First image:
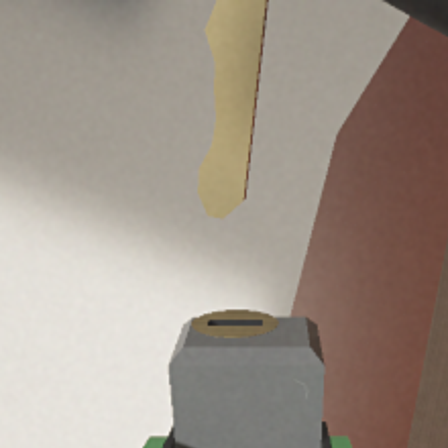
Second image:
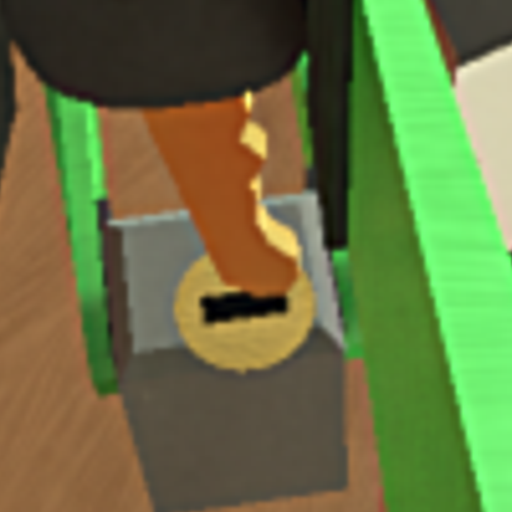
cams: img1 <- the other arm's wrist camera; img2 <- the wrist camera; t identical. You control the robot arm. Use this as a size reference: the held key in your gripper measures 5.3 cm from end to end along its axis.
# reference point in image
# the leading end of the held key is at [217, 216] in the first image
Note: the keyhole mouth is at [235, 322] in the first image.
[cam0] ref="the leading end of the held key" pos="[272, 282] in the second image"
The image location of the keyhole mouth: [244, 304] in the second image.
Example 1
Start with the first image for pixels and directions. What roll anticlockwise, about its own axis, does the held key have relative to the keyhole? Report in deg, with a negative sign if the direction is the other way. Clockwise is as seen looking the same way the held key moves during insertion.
-6.3

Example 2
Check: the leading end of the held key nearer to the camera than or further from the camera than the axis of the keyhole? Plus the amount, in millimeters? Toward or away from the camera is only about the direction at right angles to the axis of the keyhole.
Further, 6.0 mm

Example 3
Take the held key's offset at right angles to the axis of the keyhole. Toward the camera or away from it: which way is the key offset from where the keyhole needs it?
Away

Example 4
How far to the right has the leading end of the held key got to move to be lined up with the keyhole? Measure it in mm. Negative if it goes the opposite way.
2.2

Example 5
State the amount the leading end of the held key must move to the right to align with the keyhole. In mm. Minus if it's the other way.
2.2

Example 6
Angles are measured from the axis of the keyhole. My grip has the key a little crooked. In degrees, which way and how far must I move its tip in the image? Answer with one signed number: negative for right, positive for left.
-8.4°

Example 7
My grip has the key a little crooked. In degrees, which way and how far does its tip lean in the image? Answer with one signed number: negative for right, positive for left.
8.4°
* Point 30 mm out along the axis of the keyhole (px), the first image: [227, 103]
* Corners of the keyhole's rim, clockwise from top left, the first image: [208, 319], [262, 319], [262, 326], [207, 326]
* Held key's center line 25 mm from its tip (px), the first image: [235, 18]
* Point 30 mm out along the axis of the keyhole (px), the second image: [224, 141]
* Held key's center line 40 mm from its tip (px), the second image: [166, 30]
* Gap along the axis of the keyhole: 14.9 mm
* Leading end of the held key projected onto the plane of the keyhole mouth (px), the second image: [279, 354]
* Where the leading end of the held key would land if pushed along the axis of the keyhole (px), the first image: [221, 311]

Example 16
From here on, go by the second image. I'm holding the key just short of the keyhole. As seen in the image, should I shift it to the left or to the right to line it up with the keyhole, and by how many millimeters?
To the left, 2.9 mm

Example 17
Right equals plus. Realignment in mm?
-2.9 mm
